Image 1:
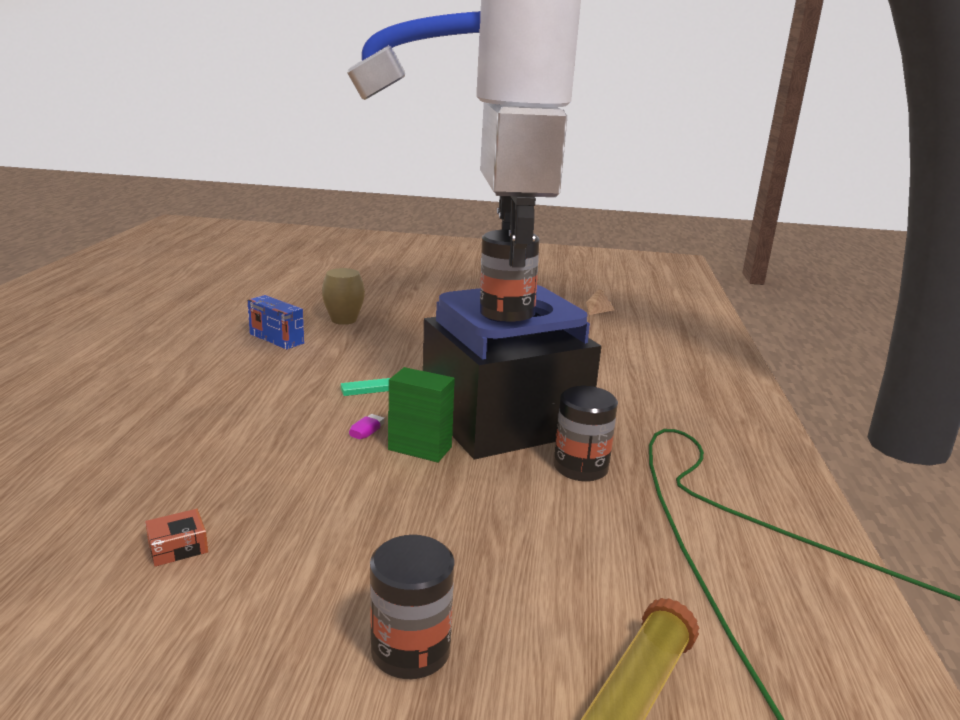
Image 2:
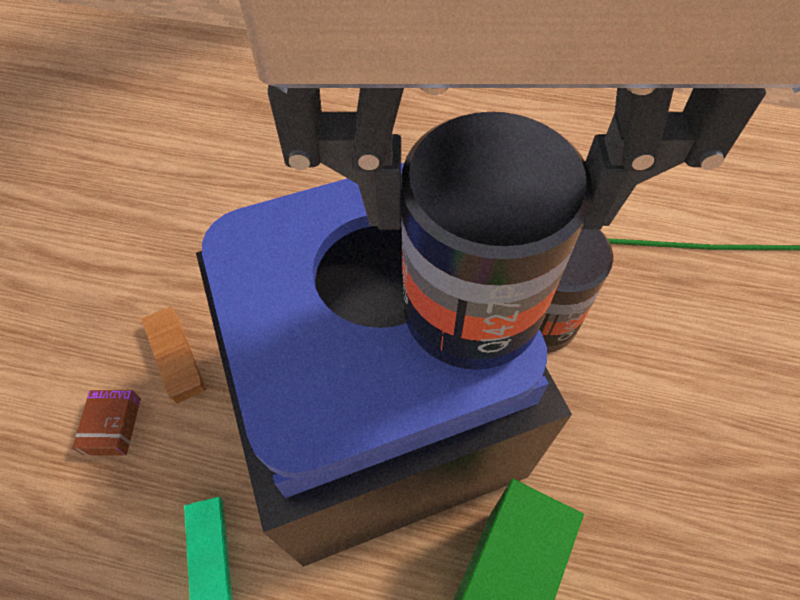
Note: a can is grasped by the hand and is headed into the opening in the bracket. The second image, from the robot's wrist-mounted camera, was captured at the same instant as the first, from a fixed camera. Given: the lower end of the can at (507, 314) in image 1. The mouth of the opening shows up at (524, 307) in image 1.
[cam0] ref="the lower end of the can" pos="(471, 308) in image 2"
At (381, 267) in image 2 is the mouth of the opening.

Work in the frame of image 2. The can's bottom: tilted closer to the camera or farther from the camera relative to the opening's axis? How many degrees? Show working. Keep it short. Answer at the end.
If it were straight, the can would be seen about 31° from end-on
It's seen about 30° from end-on
Its top leans 31 - 30 = 1° closer to the camera, so its bottom points farther from the camera
Final answer: Farther, 1°
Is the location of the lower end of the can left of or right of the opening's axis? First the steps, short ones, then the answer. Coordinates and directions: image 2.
Bottom at (471, 308), opening at (381, 267)
Gap along the axis ≈ 4.7 mm
Pushed straight in, it lands at (470, 315)
Its miss has a component of 91.7 px right
Scale that way ≈ 2.87 px/mm
Offset = 91.7 / 2.87 = 32.0 mm
Final answer: Right
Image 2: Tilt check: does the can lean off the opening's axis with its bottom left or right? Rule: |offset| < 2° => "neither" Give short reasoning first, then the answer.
Bottom at (471, 308)
50 mm back along its center line: (489, 215)
If it were straight, that would be at (490, 211)
The difference has a component of 1.4 px left
At about 3.88 px/mm, that's 1.4 / 3.88 = 0.4 mm
Its top leans asin(0.4 / 50) = 0° that way
Final answer: neither
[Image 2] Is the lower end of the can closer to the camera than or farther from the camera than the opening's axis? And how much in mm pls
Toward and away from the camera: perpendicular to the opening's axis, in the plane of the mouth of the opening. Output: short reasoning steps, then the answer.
Image 2: bottom at (471, 308), opening at (381, 267)
Image 1: bottom at (507, 314), opening at (524, 307)
Let g be the gap along the axis, d the offset away from image 2's camera, and s the offset to the right in image 2
s ≈ 31.9 mm
In image 2 it looks -15.4 mm out along the axis: 0.57 g + 0.82 d - 0.11 s = -15.4
In image 1 it looks -6.7 mm out along the axis: 0.94 g + 0.04 d - 0.33 s = -6.7
Solving: g = 4.8 mm, d = -17.9 mm
Final answer: Closer, 17.9 mm
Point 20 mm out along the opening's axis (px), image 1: (526, 284)
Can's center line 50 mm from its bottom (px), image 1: (509, 254)
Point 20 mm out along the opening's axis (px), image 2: (379, 232)
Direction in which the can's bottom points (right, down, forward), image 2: [0.01, 0.49, 0.87]
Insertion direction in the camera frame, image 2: [0.00, 0.51, 0.86]
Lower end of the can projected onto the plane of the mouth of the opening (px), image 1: (507, 319)
